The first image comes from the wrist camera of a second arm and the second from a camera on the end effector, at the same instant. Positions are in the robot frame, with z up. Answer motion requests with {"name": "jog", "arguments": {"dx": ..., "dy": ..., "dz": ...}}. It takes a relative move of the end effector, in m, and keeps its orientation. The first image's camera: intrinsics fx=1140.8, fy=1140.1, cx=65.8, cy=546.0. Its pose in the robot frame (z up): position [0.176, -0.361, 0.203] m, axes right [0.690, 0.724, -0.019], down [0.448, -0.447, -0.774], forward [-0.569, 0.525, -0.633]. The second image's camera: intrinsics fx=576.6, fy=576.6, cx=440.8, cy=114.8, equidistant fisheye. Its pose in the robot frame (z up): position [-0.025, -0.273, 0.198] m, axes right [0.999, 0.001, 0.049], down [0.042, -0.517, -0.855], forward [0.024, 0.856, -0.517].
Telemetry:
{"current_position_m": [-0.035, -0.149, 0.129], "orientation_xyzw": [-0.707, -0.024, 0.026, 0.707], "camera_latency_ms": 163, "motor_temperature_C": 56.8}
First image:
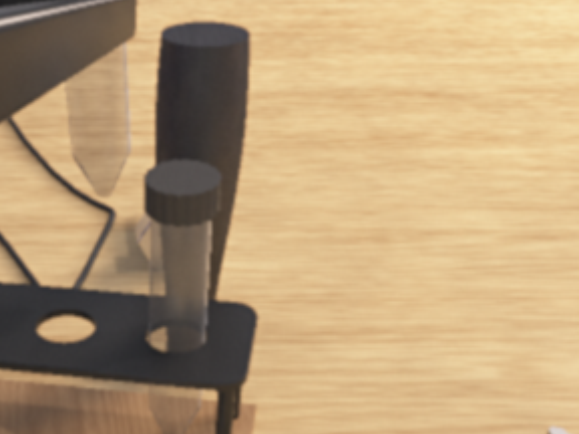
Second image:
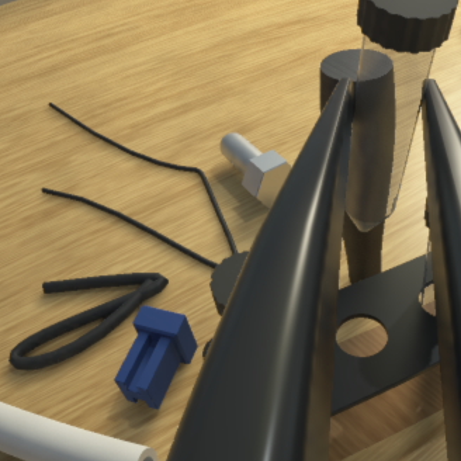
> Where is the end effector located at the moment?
[-0.035, -0.149, 0.129]
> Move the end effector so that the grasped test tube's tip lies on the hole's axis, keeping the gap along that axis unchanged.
{"name": "jog", "arguments": {"dx": 0.001, "dy": -0.018, "dz": -0.001}}
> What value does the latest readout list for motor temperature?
56.8 C
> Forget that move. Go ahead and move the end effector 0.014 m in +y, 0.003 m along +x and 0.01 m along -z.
{"name": "jog", "arguments": {"dx": 0.003, "dy": 0.014, "dz": -0.010}}
